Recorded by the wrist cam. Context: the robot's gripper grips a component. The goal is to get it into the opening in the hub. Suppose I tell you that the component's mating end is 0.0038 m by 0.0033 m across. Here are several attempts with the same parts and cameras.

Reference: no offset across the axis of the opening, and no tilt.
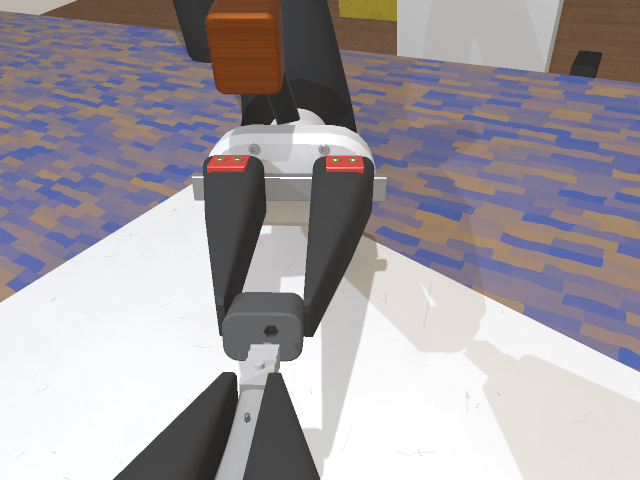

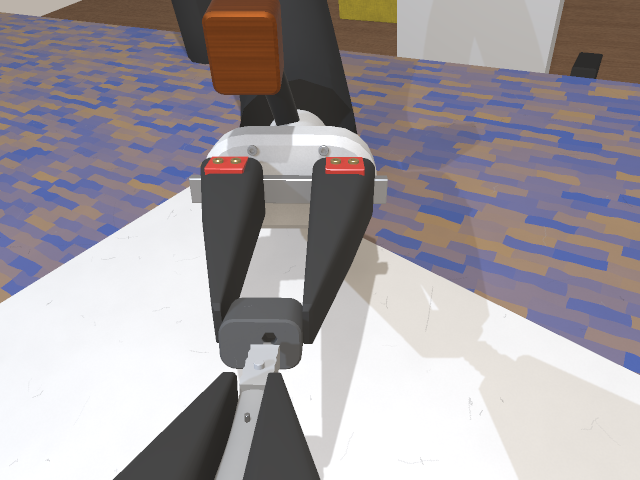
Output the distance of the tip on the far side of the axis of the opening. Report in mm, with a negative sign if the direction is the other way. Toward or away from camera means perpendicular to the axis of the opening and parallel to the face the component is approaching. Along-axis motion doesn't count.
0.1

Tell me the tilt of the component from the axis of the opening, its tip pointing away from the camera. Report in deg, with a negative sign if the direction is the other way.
-0.1

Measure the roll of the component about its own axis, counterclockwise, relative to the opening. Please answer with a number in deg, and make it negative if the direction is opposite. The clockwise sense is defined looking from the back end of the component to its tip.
0.0

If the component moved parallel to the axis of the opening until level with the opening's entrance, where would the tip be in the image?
(269, 339)

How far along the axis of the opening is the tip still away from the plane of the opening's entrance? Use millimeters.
4.6 mm

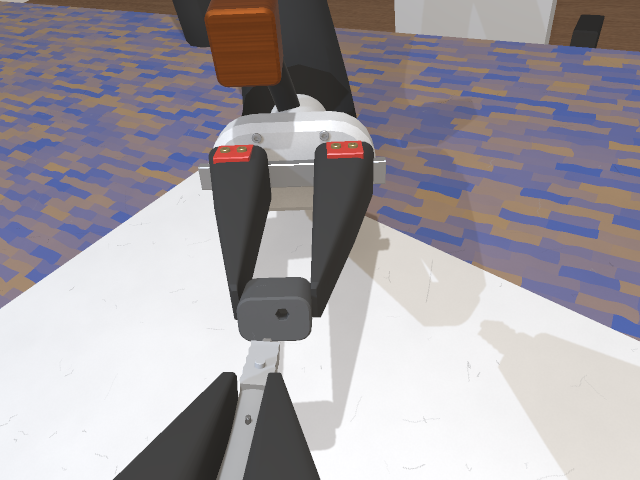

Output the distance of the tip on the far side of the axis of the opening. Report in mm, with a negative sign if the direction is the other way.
-1.7

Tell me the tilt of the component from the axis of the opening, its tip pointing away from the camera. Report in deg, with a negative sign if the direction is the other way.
0.0

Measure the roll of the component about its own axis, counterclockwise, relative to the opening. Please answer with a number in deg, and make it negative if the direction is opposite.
-6.6

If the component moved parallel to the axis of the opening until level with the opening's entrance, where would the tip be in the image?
(275, 308)

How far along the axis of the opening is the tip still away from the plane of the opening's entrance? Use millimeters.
21.0 mm

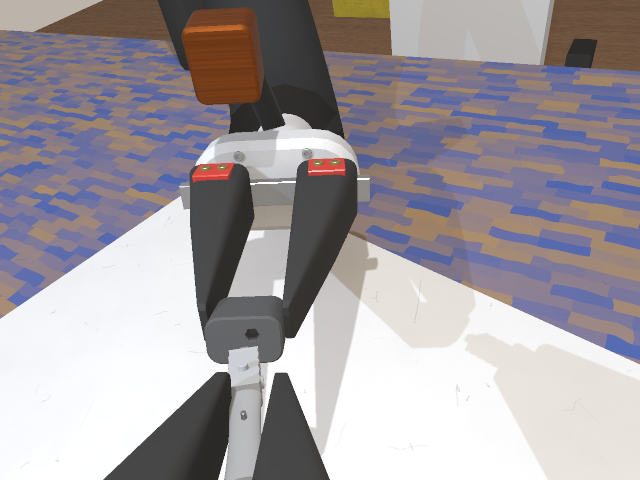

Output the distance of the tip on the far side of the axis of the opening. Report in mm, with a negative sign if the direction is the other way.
-1.8

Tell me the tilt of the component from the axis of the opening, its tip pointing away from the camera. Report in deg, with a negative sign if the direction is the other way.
5.8

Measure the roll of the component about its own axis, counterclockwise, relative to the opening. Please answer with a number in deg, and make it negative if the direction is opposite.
2.0

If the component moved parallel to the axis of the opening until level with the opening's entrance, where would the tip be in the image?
(252, 329)

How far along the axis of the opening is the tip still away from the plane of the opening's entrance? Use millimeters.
13.4 mm

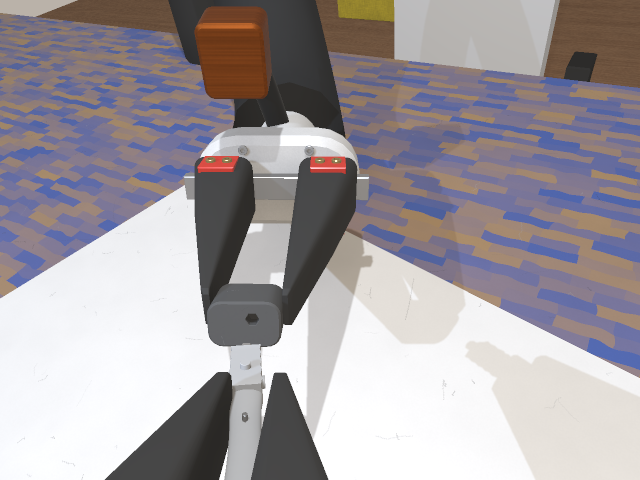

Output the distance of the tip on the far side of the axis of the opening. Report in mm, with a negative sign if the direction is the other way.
-2.1

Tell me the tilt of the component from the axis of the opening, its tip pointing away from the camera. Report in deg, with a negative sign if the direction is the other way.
3.2

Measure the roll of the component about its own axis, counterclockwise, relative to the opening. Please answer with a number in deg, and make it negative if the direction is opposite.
0.0

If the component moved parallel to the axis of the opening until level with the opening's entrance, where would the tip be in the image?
(257, 314)

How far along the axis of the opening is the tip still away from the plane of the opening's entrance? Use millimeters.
21.3 mm

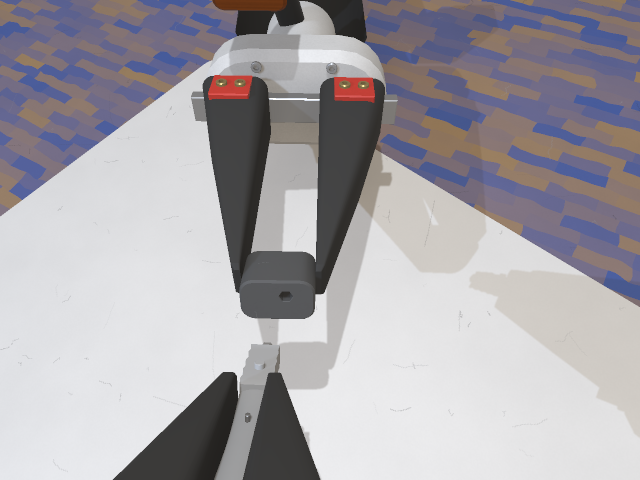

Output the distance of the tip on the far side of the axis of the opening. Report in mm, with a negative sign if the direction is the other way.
0.7

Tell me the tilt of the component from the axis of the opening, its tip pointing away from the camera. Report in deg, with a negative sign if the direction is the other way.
17.2

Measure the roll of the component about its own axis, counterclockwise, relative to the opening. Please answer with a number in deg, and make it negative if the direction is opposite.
-1.4

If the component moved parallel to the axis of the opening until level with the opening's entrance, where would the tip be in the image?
(274, 297)

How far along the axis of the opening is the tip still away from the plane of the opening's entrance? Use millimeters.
21.2 mm

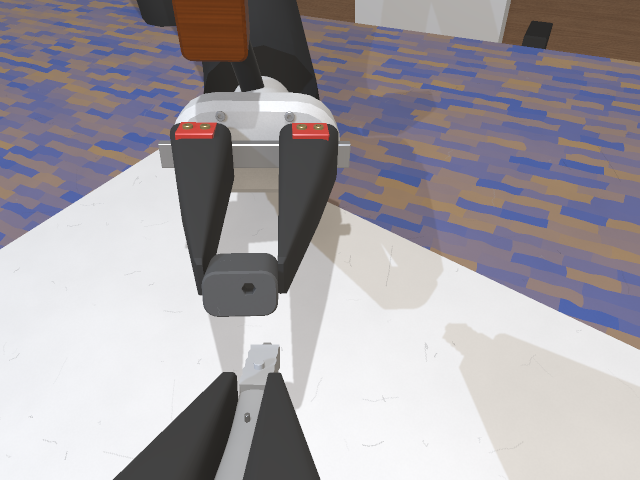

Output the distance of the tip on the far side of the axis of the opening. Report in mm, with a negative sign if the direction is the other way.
6.1

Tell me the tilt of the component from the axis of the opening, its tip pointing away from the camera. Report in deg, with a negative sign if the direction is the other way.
2.9

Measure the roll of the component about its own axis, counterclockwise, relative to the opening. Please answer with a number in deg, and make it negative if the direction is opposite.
0.5

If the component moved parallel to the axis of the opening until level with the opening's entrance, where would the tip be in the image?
(269, 308)

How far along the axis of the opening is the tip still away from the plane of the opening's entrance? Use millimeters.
22.6 mm

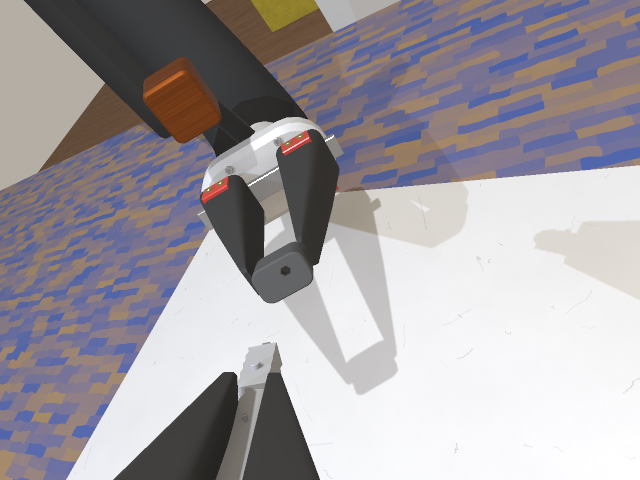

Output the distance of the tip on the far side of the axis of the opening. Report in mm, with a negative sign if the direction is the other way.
1.7

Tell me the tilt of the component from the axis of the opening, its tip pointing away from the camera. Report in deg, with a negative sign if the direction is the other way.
-1.3

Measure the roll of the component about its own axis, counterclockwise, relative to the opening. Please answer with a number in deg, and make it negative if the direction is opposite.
-17.3

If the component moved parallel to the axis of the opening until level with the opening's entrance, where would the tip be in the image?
(280, 274)

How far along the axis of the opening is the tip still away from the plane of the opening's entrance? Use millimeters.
61.0 mm
